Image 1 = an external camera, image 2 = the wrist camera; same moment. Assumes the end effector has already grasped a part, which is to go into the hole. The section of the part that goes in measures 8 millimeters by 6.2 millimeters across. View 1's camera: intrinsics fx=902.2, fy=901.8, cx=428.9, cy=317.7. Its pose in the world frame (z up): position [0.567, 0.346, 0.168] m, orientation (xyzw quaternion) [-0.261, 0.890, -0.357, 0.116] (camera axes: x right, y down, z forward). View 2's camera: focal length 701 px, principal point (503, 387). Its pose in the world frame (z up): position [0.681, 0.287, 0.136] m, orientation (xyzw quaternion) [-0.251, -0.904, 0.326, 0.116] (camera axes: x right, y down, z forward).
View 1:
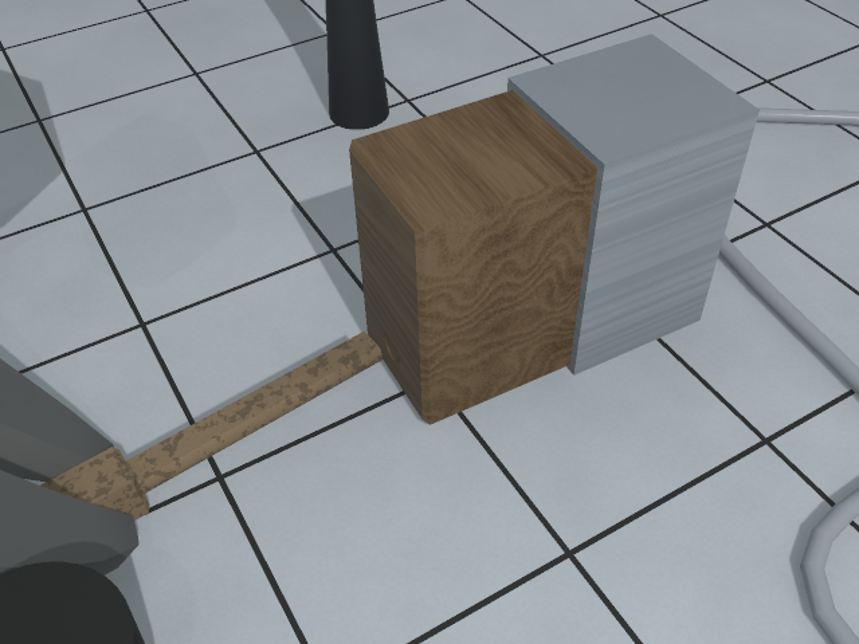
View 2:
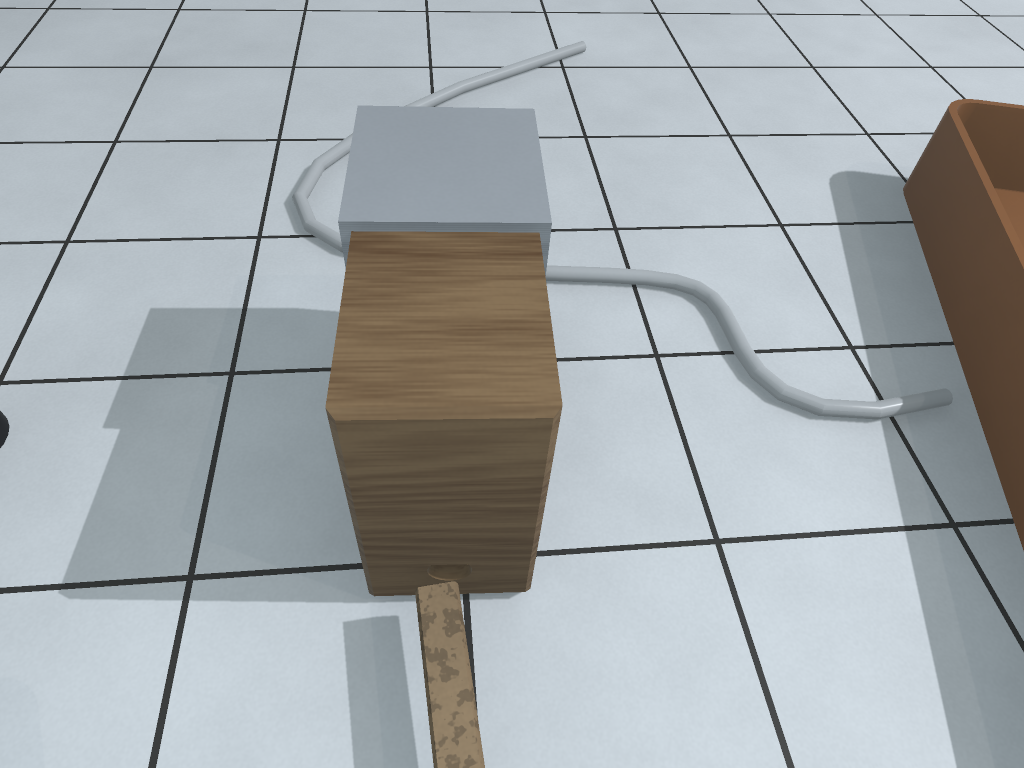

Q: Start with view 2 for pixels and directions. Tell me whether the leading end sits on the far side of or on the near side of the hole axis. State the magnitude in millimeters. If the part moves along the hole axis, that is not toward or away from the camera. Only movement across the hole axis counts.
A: 0 mm
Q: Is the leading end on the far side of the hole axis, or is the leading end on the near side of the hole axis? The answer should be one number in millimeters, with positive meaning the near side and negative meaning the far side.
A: 0
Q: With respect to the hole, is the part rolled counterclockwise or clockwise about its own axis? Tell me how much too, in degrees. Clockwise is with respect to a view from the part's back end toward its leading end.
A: 3 degrees counterclockwise
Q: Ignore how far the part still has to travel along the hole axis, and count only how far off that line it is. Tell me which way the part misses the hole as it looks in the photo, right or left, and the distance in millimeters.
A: Left, 2 millimeters
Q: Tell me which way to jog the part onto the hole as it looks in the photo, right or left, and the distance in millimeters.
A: Right, 2 millimeters
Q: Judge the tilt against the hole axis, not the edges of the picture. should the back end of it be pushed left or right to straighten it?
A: left
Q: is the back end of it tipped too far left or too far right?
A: right
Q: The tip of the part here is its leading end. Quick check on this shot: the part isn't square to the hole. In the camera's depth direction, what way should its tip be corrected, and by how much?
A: Away from the camera, 2°
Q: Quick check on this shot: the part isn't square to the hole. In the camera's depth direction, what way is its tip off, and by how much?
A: Toward the camera, 2°
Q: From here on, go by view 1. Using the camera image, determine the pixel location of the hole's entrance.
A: (392, 347)
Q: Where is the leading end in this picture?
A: (372, 345)
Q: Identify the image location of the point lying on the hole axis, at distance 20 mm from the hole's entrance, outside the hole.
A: (312, 379)
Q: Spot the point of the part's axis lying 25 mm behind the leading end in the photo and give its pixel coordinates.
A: (278, 397)
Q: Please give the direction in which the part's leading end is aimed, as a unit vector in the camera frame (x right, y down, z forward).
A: [0.82, -0.45, 0.36]
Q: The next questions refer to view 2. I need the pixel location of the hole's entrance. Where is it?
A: (449, 570)
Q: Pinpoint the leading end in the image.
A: (436, 589)
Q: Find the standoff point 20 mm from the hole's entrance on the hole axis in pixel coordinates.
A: (449, 681)
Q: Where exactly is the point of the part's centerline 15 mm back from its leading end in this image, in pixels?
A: (447, 673)
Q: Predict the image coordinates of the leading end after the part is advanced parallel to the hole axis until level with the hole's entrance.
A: (437, 569)
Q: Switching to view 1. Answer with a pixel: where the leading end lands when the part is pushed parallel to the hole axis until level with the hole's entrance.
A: (387, 339)
